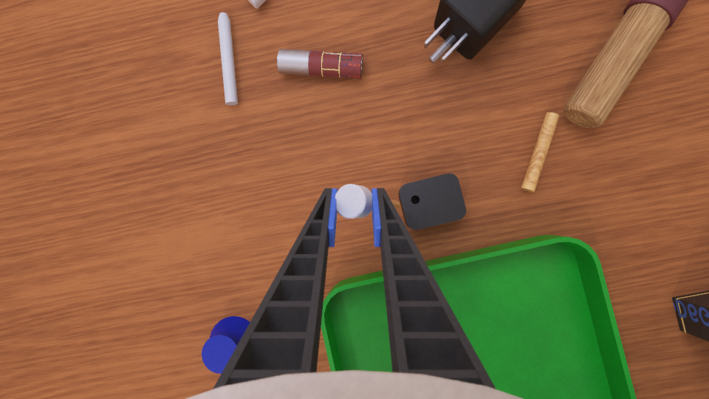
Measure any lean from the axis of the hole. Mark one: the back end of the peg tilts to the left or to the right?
left
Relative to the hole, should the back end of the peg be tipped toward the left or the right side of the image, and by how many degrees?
Toward the right side, 19 degrees
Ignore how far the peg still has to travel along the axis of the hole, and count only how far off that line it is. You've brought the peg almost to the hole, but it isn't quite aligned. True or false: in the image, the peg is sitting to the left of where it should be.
True
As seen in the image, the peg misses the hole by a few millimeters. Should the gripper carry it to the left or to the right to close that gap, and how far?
To the right, 10.9 mm
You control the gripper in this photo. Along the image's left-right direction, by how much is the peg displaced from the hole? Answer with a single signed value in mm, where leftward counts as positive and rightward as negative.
+10.9 mm
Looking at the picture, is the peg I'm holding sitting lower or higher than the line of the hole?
lower
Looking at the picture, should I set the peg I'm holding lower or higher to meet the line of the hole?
higher
